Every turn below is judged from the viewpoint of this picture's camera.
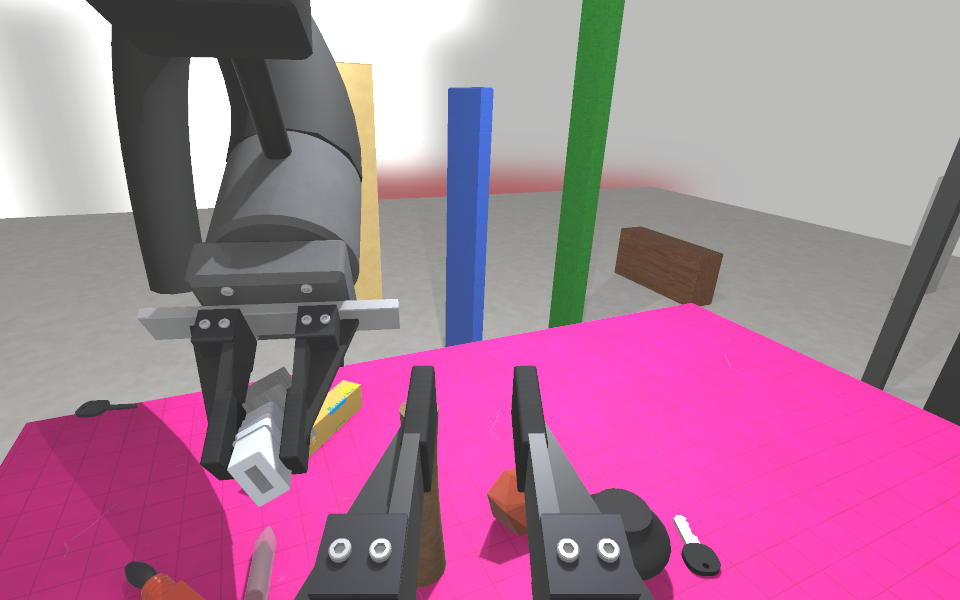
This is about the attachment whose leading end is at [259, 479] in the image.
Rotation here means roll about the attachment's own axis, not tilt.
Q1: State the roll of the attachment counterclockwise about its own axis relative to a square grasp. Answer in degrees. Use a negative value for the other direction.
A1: 25

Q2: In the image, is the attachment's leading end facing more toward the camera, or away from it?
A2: Toward

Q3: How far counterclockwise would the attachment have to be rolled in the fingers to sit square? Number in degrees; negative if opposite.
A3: -25
